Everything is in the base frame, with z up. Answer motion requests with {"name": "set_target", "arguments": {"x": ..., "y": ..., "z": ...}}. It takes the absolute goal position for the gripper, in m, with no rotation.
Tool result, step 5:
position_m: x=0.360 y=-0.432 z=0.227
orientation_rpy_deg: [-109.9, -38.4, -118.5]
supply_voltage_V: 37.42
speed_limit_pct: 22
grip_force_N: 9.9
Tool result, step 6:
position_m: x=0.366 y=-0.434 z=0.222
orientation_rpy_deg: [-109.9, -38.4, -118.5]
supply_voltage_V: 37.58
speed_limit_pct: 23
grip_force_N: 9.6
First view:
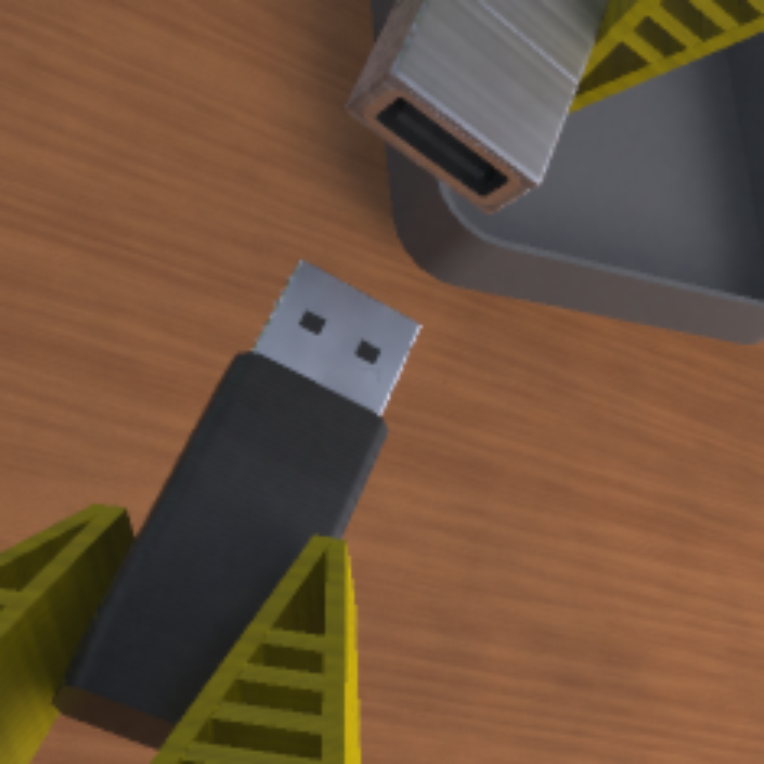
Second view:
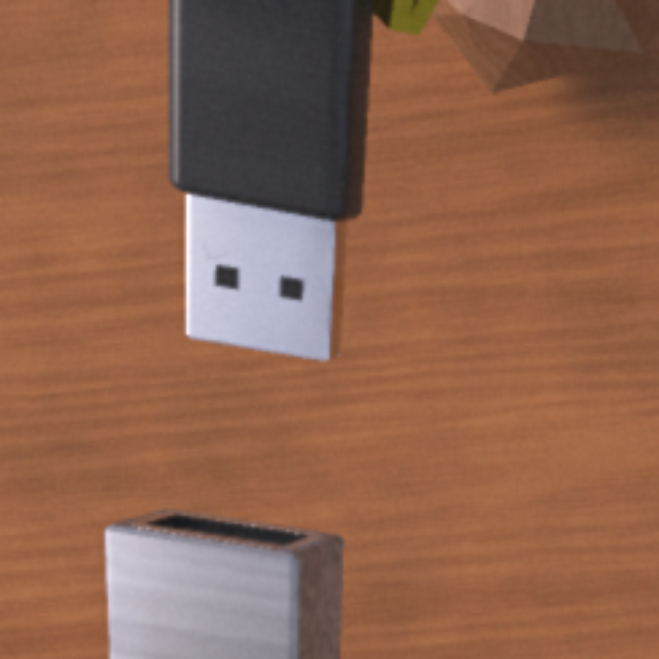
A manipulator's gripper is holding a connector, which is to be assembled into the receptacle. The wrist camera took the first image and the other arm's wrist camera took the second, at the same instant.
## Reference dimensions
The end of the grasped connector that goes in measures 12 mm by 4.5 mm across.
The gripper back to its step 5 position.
{"name": "set_target", "arguments": {"x": 0.360, "y": -0.432, "z": 0.227}}

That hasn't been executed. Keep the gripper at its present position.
{"name": "set_target", "arguments": {"x": 0.366, "y": -0.434, "z": 0.222}}
